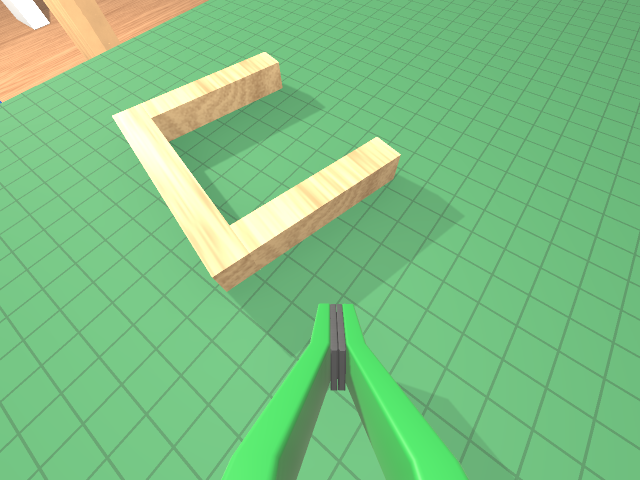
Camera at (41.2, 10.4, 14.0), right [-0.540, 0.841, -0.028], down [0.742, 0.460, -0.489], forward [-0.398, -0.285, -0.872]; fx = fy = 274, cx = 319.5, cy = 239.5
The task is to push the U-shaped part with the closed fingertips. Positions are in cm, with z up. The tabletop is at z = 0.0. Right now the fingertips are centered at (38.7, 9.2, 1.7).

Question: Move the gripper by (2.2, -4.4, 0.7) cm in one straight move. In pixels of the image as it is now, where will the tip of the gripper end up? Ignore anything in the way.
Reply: (222, 305)

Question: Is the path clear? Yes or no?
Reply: Yes

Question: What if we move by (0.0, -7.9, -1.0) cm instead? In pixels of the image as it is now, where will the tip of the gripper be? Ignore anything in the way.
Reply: (213, 247)
